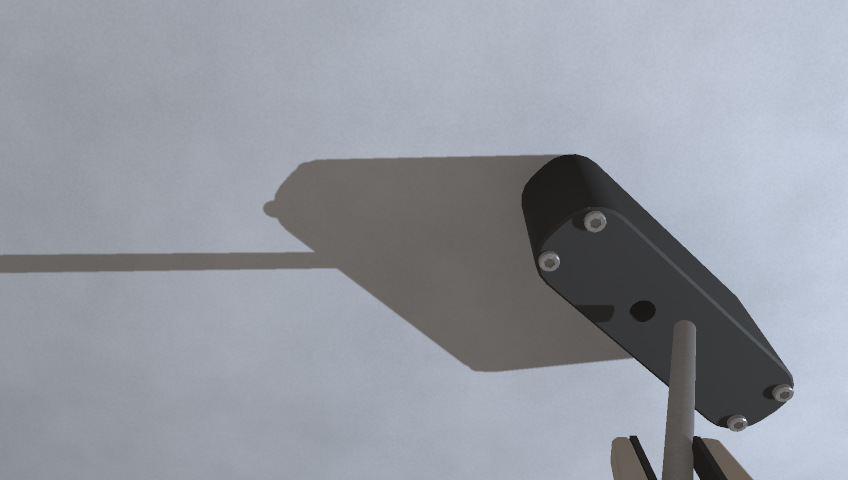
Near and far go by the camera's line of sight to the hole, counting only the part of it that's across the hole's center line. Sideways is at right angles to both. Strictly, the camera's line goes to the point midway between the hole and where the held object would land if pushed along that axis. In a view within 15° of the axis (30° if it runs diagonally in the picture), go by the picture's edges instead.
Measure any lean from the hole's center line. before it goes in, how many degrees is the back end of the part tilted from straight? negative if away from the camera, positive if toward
+14°

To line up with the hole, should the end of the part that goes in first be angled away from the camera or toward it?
toward

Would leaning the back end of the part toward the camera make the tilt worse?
Yes

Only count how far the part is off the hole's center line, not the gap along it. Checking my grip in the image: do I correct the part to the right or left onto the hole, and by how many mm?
Left, 7 mm

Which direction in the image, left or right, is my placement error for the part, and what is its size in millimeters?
Right, 7 mm

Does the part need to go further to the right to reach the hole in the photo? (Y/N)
N

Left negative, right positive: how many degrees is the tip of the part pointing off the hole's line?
14°
